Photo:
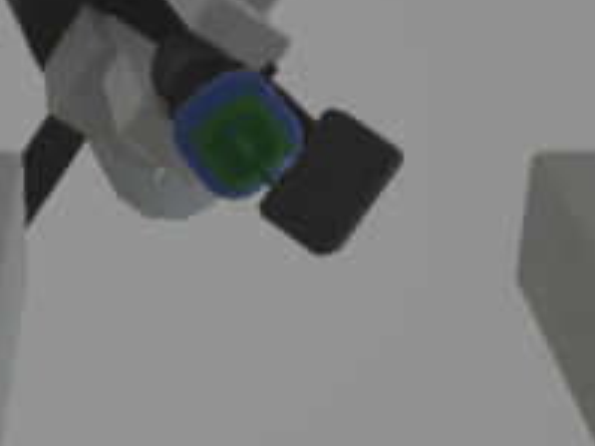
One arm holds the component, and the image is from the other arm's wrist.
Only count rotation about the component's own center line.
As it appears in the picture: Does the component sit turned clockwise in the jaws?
Yes
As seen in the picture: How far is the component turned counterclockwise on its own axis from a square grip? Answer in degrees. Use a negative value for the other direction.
-19
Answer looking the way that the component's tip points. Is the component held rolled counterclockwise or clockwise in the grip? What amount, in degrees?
Counterclockwise, 19 degrees
